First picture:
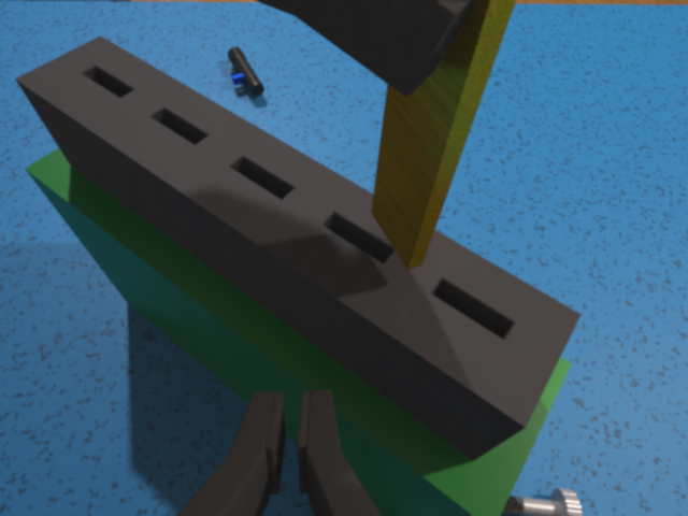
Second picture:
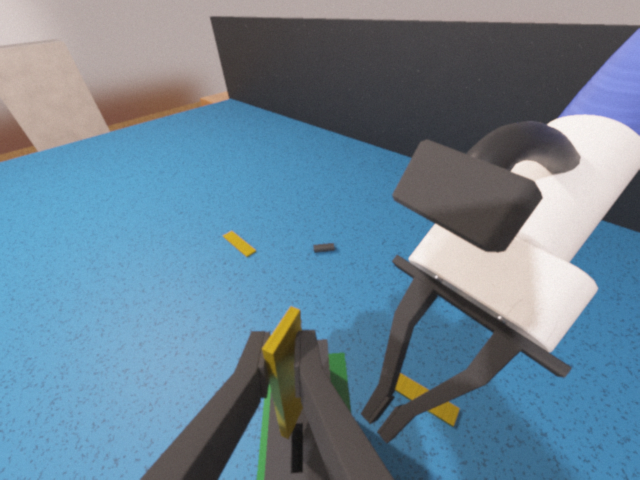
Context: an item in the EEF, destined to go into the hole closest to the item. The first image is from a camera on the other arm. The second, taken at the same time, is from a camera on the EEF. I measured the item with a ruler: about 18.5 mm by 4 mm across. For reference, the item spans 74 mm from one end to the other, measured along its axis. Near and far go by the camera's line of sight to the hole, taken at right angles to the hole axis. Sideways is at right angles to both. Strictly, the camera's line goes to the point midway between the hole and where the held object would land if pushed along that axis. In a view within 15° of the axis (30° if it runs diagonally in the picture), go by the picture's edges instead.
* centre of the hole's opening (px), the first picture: (357, 236)
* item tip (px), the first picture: (395, 238)
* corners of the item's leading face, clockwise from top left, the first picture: (370, 213), (384, 207), (422, 265), (407, 271)
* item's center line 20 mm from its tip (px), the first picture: (407, 186)
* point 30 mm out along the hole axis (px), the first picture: (367, 152)
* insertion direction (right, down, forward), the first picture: [-0.05, 0.56, 0.83]
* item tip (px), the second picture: (294, 418)
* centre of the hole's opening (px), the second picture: (297, 446)
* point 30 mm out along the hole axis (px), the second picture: (289, 424)
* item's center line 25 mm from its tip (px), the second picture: (291, 395)
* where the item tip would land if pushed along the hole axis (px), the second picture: (295, 423)
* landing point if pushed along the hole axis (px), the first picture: (392, 254)
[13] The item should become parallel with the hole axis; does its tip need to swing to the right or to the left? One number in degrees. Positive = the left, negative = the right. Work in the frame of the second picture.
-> -3.6
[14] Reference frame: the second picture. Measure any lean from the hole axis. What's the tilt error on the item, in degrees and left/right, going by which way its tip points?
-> 3.6° left
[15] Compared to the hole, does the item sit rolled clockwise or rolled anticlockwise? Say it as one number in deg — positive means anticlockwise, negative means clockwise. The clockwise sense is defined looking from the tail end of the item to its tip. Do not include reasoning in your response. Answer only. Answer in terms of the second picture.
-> -27.1
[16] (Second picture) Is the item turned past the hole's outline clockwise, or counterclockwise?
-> clockwise
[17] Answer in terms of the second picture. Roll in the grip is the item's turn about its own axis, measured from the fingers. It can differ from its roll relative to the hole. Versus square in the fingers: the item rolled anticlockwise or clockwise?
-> clockwise
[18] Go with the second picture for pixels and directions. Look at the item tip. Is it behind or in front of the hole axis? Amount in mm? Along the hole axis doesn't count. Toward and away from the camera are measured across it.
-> 9.9 mm behind
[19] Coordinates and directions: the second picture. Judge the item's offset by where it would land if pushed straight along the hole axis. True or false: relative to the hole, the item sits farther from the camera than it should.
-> True
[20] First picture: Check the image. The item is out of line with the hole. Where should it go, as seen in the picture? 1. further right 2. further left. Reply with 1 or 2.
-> 2
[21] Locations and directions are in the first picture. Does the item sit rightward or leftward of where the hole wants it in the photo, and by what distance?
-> Rightward, 9.5 mm
